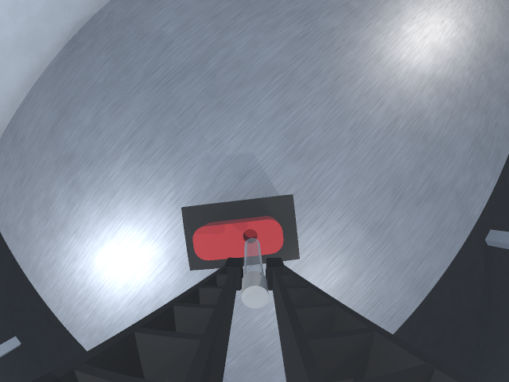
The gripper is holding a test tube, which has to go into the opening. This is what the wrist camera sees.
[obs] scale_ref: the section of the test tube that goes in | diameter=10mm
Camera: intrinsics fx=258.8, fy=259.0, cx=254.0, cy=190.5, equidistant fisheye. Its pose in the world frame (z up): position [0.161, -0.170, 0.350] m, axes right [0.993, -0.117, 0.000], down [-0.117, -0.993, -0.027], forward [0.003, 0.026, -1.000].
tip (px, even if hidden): (252, 244)
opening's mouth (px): (250, 236)
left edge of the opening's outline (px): (242, 236)
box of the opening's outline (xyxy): [242, 229, 257, 243]
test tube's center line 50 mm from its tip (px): (254, 280)
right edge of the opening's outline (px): (257, 236)
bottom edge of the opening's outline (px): (250, 243)
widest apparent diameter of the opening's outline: 15 px
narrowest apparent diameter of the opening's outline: 14 px
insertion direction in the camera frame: [0.00, 0.03, 1.00]
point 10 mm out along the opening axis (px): (250, 238)
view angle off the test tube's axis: 21°
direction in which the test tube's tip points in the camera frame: [-0.03, -0.16, 0.99]
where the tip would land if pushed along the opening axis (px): (252, 239)
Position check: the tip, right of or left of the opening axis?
right
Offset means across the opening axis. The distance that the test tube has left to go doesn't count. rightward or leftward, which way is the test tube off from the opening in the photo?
rightward
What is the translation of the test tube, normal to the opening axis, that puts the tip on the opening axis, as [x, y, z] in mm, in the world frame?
[-1.5, 2.3, 0.0]
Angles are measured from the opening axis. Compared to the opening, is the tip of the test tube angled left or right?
Left.
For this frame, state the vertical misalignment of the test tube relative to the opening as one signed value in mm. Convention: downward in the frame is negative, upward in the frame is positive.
-2 mm
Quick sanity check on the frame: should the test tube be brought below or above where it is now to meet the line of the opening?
Above
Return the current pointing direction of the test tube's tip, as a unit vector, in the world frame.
[-0.01, 0.19, -0.98]
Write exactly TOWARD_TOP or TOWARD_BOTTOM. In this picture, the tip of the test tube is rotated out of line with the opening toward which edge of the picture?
TOWARD_TOP
